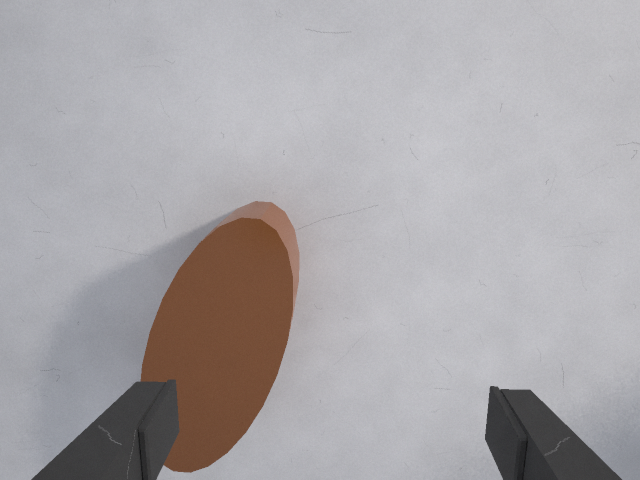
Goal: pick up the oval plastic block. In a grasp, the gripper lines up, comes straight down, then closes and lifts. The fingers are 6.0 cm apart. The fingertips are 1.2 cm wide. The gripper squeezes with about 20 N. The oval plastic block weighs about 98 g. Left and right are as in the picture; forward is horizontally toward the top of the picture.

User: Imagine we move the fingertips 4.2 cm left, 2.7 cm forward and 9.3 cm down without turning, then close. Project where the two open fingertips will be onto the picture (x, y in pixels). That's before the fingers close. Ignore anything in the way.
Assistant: [132, 192] and [299, 194]

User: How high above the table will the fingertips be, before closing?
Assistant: 0.9 cm

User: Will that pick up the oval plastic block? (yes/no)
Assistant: no

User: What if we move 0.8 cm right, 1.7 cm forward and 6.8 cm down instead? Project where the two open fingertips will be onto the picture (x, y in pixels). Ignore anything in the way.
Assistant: [261, 239] and [454, 241]

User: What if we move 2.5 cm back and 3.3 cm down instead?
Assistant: [220, 421] and [444, 426]

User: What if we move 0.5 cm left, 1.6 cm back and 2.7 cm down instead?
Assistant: [193, 402] and [431, 408]

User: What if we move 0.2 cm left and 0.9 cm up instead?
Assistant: [149, 433] and [487, 441]

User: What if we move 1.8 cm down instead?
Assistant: [201, 362] and [464, 367]
